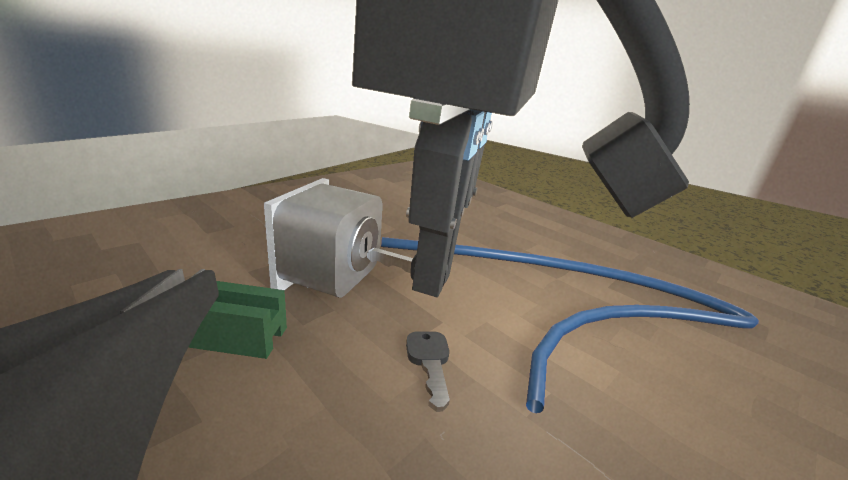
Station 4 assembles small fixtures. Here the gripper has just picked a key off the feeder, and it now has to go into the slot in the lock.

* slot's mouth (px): (365, 244)
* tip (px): (367, 253)
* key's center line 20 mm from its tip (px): (403, 263)
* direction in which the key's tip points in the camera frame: [-0.94, -0.25, 0.21]
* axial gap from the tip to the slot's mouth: 1 mm
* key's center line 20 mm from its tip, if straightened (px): (402, 263)
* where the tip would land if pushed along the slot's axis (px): (365, 252)
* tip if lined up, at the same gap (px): (368, 245)
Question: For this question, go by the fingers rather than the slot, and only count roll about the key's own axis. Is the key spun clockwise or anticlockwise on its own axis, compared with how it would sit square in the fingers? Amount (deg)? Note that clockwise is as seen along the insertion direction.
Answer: Hard to tell from this view: probably between 4° anticlockwise and 34° anticlockwise. A closer look or another angle would help.
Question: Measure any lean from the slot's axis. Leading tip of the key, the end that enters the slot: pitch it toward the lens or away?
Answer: Away
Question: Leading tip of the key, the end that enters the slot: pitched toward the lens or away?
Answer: Toward the lens
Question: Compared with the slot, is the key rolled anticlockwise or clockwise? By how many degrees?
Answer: Hard to tell from this view: probably between 15° clockwise and 15° anticlockwise. A closer look or another angle would help.
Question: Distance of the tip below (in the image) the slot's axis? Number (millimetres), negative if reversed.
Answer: 4
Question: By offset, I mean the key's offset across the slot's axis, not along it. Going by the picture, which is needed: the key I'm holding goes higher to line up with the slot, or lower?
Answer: higher
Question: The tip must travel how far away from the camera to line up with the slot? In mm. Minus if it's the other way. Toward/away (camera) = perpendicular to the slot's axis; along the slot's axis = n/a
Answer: -2
